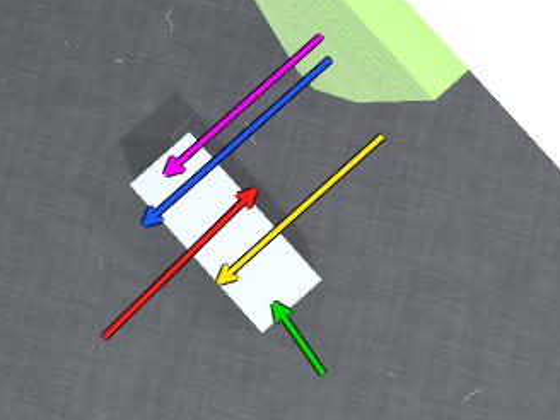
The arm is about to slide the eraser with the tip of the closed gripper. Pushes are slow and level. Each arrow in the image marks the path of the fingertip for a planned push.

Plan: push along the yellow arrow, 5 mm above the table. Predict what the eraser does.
It slides, and turns clockwise by about 50° (seen from above).
